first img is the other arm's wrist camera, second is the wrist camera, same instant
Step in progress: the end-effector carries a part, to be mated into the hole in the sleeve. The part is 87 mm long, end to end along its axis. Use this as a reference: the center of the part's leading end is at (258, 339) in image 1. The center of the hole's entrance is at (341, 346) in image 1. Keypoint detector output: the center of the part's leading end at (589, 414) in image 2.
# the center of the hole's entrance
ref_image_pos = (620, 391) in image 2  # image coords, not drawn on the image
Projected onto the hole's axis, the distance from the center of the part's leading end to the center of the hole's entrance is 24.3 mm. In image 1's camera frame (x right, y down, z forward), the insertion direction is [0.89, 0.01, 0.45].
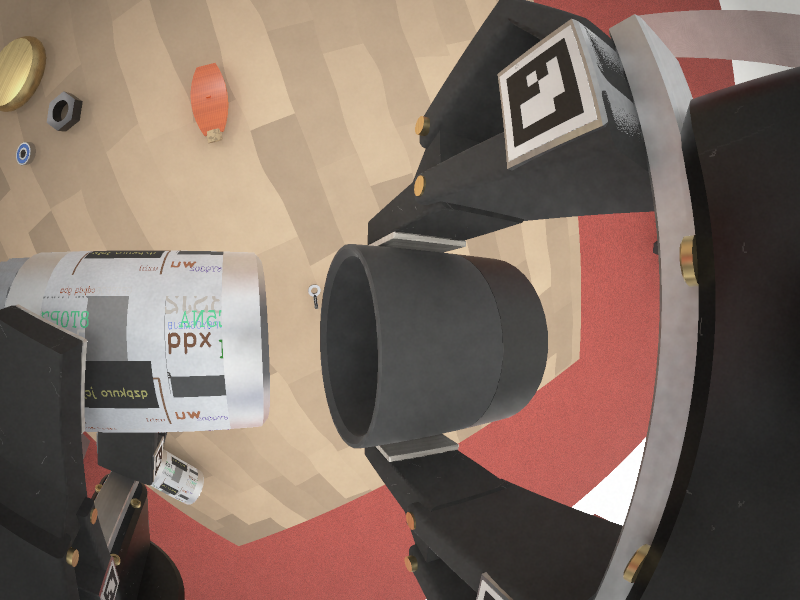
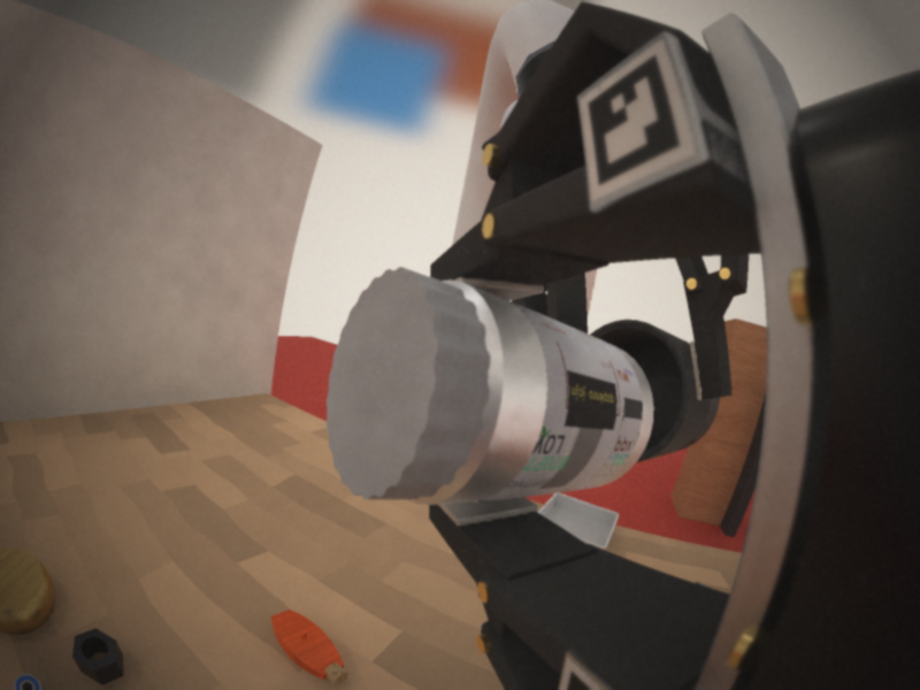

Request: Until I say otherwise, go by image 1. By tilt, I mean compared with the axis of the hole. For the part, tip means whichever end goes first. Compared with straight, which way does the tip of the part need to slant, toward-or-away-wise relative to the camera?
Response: Toward the camera
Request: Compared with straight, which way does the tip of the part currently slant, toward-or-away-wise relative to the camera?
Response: Away from the camera
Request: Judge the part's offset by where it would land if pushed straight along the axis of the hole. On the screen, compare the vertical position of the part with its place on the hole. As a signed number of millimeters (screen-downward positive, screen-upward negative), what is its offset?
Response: -3 mm
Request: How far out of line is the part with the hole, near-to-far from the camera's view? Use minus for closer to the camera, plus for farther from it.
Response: +9 mm
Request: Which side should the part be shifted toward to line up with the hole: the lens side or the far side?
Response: the lens side
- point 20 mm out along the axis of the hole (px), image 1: (274, 348)
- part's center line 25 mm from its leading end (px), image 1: (180, 341)
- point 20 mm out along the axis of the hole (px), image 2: (596, 389)
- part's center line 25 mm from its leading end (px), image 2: (548, 409)
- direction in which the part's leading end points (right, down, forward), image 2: [0.76, 0.20, 0.61]
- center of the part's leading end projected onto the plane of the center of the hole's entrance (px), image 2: (619, 414)
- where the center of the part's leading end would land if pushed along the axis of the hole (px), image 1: (333, 338)
